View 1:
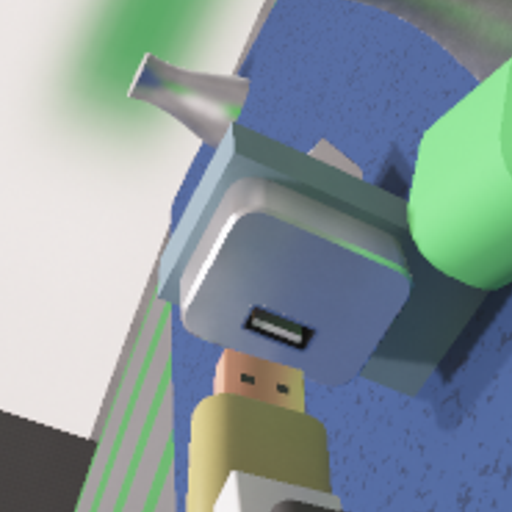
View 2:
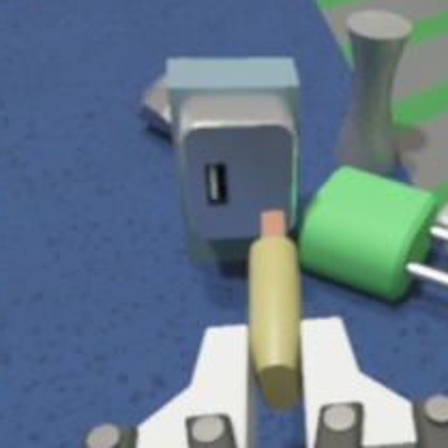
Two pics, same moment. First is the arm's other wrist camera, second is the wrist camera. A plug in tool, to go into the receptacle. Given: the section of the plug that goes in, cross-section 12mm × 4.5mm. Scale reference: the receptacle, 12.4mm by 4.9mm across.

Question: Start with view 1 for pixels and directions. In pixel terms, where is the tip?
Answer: (259, 369)

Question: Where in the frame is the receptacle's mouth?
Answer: (279, 329)

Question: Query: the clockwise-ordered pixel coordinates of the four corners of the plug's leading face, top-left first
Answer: (225, 346), (303, 369), (292, 392), (214, 370)

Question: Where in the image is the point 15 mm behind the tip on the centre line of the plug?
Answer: (260, 441)

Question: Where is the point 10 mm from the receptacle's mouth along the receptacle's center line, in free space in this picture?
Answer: (283, 360)

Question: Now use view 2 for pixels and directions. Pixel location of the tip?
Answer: (275, 233)

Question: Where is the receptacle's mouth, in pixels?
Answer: (217, 184)

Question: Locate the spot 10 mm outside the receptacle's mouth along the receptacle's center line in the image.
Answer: (219, 208)

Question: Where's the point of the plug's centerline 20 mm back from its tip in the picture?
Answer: (277, 298)

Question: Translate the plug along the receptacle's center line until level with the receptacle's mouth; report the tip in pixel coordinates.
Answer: (260, 144)

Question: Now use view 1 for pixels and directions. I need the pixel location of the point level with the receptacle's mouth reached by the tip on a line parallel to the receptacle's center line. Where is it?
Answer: (250, 255)

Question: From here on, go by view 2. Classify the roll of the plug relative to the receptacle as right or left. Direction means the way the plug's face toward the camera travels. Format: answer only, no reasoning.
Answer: left

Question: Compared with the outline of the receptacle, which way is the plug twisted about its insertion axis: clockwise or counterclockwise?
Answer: It's twisted counterclockwise.

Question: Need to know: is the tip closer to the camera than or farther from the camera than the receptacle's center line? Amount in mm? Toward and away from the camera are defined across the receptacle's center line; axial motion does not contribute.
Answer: 10.8 mm closer

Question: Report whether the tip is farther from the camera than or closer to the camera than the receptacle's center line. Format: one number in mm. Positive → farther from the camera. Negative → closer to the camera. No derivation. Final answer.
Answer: -10.8

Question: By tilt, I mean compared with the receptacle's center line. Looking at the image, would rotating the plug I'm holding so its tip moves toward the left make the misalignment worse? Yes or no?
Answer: No

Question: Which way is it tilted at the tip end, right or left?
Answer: right
